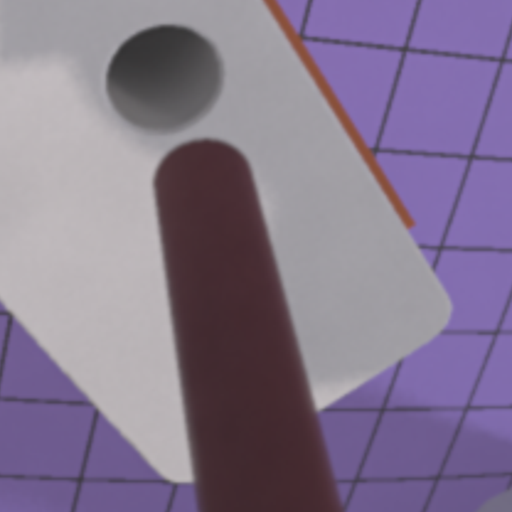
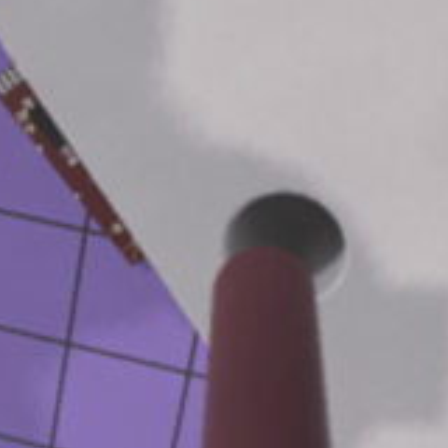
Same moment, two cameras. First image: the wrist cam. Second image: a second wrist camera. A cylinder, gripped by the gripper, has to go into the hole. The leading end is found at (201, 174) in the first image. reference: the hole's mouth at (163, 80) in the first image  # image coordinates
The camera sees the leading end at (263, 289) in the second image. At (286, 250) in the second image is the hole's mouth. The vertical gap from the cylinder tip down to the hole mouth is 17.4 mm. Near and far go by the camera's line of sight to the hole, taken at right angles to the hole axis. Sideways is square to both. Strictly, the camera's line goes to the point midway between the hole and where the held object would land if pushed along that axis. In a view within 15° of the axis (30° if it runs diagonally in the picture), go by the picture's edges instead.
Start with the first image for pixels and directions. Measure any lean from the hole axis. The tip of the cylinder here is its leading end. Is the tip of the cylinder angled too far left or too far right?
Too far right
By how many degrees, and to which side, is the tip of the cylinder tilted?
7.2° to the right
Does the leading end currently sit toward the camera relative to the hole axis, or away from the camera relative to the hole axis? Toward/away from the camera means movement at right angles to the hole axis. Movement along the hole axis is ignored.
Away
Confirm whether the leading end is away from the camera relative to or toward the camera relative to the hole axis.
Away
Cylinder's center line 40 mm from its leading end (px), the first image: (254, 436)
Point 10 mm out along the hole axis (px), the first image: (182, 119)
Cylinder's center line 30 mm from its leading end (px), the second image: (266, 426)
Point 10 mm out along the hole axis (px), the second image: (276, 285)
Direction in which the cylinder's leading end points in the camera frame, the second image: [0.12, -0.38, 0.92]
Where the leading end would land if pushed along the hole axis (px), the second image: (282, 227)
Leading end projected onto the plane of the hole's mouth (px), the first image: (166, 100)
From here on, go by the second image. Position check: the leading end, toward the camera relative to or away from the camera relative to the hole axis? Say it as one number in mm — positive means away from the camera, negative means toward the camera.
-2.5
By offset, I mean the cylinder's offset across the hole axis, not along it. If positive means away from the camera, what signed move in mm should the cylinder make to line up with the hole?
+2.5 mm
